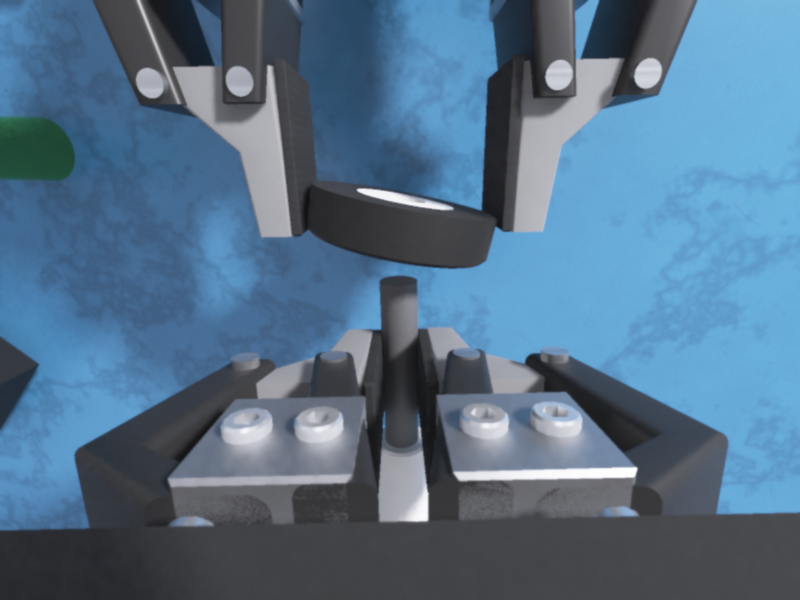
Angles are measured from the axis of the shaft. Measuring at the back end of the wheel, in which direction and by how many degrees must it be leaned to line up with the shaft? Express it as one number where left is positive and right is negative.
+12°
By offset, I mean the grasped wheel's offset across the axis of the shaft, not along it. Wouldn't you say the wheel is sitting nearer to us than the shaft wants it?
No
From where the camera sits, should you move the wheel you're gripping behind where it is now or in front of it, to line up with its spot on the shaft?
In front
